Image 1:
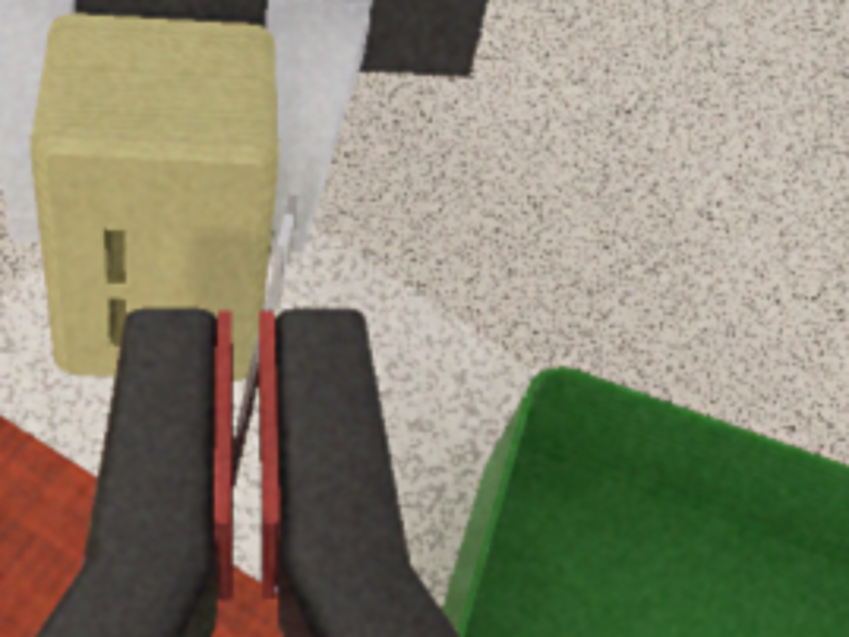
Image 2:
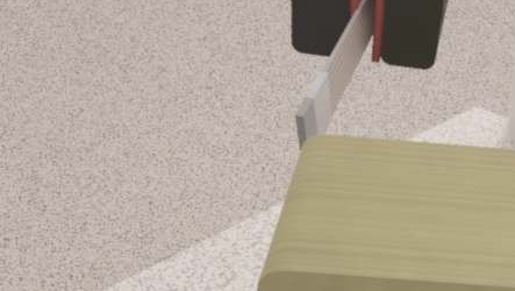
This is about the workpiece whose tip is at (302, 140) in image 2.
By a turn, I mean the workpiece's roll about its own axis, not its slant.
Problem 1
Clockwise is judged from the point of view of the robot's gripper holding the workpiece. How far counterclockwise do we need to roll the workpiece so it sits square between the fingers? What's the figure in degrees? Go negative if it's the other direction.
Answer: 5
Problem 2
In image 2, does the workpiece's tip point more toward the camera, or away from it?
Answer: toward
